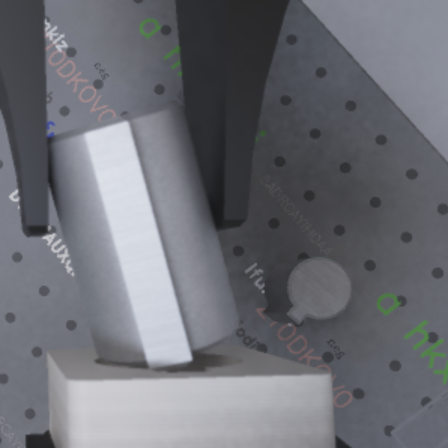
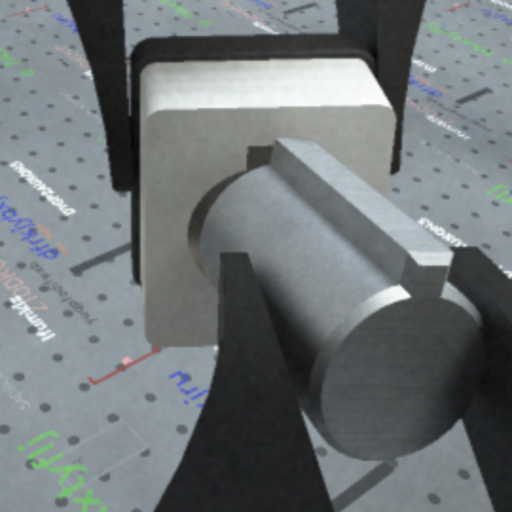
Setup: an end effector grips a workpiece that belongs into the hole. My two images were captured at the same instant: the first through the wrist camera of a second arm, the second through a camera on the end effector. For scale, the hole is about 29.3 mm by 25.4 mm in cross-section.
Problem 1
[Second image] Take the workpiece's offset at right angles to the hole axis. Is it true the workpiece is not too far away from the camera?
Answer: Yes

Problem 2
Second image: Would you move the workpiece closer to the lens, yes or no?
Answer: No

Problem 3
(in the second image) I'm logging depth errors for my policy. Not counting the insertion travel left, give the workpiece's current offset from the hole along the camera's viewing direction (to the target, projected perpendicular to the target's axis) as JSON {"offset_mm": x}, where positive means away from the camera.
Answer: {"offset_mm": -2.4}

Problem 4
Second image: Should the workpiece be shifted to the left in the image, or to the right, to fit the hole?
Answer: It should be shifted to the left.

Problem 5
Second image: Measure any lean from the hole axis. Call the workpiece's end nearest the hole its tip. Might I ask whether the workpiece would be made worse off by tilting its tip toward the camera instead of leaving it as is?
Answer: No

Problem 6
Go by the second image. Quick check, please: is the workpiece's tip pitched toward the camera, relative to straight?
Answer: No

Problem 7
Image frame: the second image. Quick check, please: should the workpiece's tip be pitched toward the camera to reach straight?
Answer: Yes

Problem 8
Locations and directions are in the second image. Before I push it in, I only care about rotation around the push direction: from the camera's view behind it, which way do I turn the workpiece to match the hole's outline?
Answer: Counterclockwise

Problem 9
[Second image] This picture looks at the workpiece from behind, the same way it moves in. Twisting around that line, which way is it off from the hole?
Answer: Clockwise.

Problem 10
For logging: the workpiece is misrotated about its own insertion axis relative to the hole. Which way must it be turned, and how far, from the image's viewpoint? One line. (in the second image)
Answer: counterclockwise 12 degrees

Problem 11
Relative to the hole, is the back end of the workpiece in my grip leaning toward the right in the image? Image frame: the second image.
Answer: Yes

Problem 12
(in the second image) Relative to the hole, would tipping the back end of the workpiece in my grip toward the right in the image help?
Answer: No
